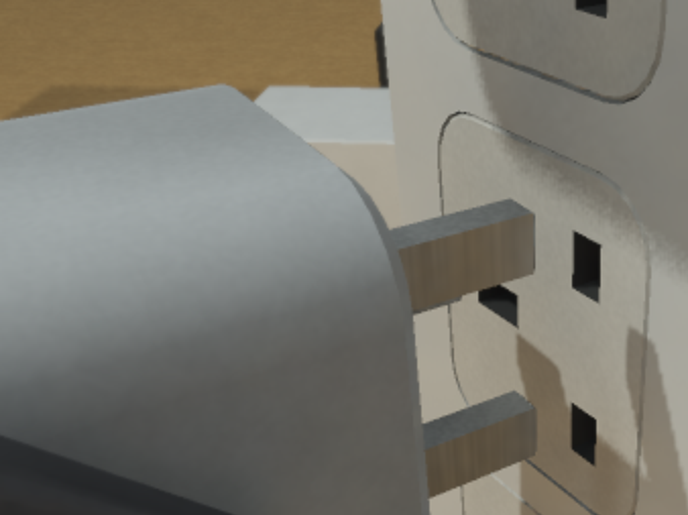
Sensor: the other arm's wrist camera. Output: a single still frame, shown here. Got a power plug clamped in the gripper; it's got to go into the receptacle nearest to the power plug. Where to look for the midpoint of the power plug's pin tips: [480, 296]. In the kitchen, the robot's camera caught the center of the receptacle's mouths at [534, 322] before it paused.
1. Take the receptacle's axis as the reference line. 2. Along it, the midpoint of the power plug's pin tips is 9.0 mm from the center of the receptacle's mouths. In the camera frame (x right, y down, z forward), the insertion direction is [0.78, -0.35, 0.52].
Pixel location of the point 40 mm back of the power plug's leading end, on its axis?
[93, 415]
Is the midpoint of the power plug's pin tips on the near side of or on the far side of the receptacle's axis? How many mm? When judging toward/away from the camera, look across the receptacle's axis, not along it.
near side, 6.2 mm
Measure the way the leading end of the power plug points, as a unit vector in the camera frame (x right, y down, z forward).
[0.82, -0.32, 0.47]
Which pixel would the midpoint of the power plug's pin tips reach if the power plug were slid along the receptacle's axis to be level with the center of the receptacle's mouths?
[545, 273]
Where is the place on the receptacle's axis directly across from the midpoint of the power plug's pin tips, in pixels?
[471, 346]
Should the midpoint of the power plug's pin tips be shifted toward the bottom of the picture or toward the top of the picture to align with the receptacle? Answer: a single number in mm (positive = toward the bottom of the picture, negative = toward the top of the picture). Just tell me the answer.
+4.9
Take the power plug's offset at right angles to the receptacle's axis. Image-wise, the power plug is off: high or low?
High
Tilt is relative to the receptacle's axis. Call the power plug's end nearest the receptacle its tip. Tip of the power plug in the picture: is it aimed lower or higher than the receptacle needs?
lower
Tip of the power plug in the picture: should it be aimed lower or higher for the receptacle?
higher
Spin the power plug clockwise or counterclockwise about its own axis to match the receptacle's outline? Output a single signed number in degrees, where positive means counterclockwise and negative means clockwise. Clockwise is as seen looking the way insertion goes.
+1
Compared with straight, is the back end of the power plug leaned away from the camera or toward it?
Away from the camera
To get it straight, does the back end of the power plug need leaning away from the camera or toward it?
Toward the camera
